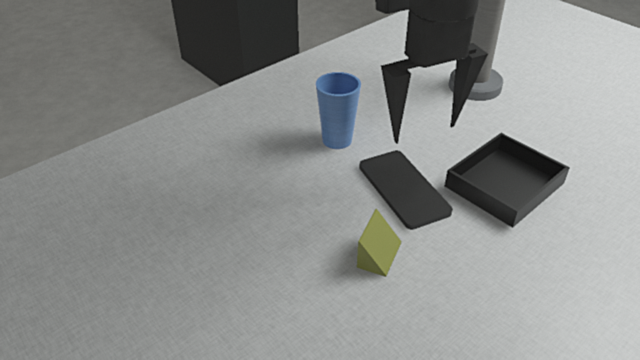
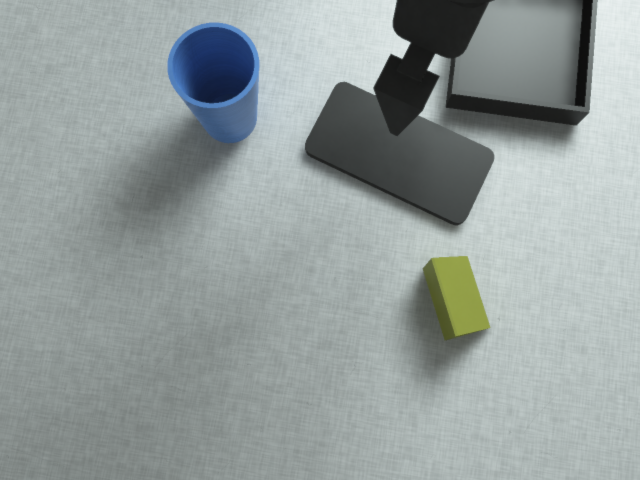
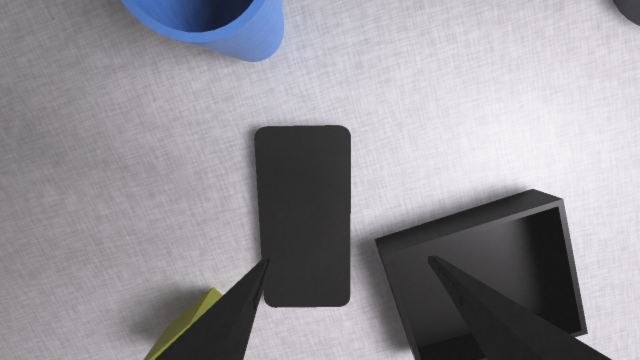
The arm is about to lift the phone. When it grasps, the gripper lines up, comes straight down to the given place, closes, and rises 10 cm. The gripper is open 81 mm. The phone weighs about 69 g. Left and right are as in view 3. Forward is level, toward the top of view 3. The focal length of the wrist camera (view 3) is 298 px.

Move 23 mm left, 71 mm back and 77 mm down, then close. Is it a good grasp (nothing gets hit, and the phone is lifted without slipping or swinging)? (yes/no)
yes

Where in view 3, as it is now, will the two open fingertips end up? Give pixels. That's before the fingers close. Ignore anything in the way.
[260, 297] and [359, 295]

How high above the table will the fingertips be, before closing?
5 mm

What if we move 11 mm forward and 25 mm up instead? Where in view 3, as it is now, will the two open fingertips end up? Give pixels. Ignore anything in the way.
[261, 264] and [450, 261]

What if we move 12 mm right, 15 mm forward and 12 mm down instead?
[295, 227] and [444, 224]
